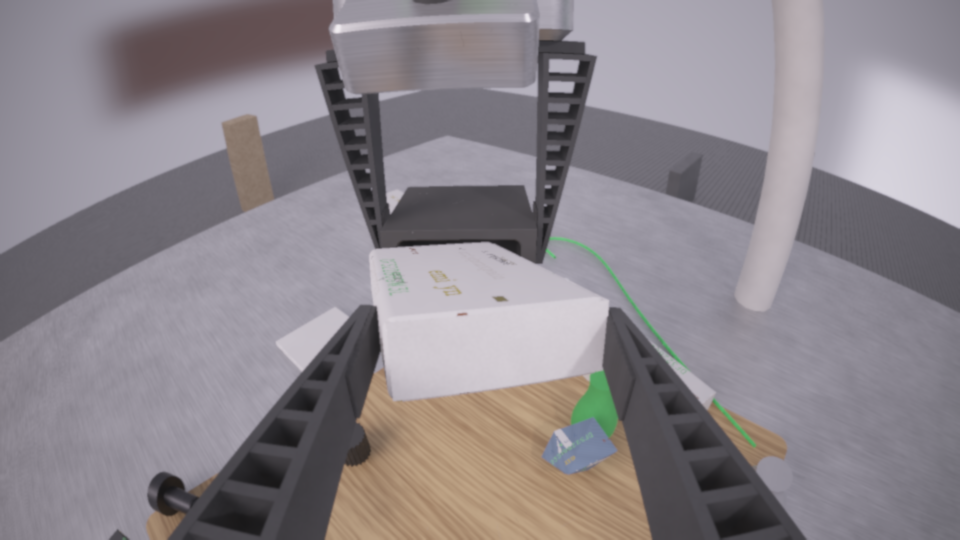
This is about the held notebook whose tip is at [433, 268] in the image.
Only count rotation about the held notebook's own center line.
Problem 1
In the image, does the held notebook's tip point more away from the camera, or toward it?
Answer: away
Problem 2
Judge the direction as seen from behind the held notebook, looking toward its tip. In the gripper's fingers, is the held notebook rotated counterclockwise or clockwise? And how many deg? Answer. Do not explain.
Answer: 1 degree counterclockwise
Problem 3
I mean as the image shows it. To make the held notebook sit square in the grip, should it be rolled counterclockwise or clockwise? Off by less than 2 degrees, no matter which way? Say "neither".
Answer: neither
